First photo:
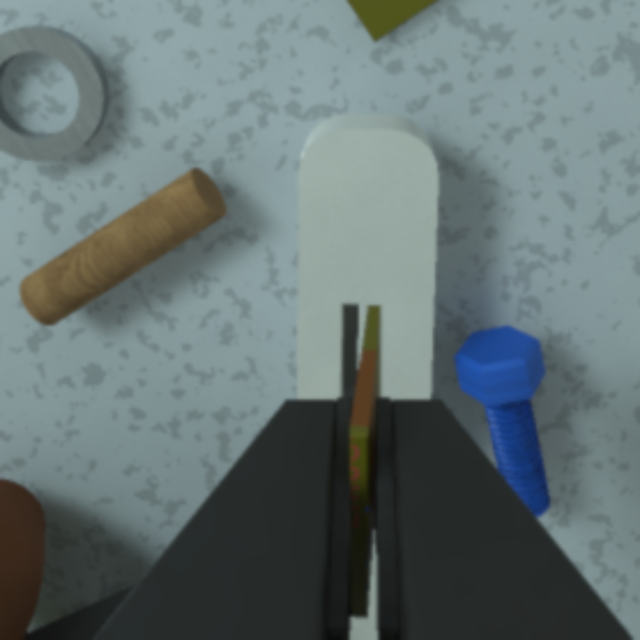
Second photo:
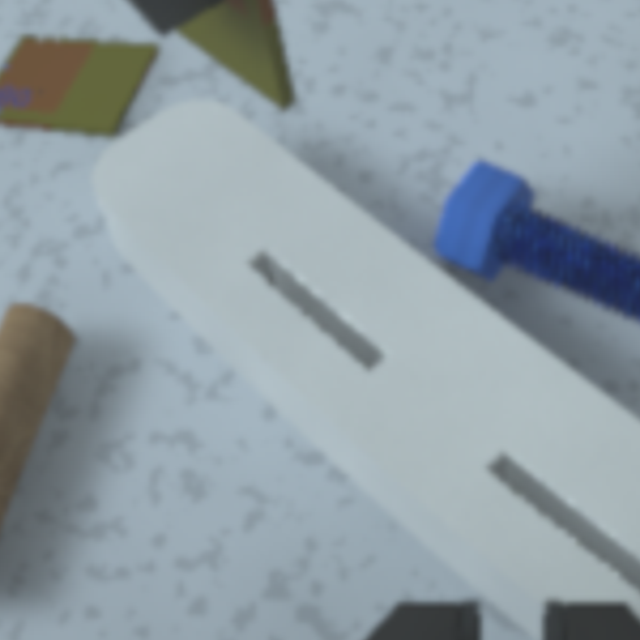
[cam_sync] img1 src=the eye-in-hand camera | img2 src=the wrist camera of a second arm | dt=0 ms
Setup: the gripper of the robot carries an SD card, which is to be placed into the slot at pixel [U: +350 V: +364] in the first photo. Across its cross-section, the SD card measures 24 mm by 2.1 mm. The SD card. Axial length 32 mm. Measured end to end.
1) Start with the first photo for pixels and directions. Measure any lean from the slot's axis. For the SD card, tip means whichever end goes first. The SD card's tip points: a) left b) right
b
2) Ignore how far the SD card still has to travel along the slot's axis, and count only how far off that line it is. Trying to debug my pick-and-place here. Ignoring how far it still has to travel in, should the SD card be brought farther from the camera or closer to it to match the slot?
Farther
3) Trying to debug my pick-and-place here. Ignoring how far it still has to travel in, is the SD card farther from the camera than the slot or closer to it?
Closer
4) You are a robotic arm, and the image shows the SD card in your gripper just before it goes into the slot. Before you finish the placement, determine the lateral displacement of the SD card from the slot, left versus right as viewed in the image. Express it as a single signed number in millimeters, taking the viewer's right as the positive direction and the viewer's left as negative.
+4 mm
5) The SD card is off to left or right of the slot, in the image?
Right
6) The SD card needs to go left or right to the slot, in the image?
Left
